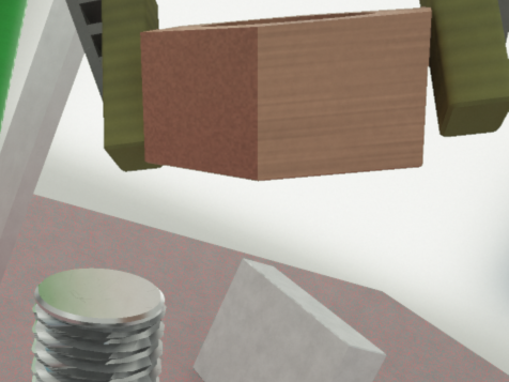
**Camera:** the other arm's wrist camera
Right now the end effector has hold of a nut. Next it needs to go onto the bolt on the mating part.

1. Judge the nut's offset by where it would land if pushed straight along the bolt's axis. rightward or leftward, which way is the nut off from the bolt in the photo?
rightward
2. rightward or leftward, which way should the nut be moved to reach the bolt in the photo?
leftward
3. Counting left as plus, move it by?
28.2 mm
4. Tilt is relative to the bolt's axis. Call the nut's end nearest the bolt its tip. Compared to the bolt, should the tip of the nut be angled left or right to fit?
Left.
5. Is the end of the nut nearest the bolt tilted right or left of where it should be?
right
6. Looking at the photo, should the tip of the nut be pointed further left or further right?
It should be pointed further left.
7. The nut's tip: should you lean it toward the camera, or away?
away
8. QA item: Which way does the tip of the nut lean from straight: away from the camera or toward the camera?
The tip leans 2° toward the camera.
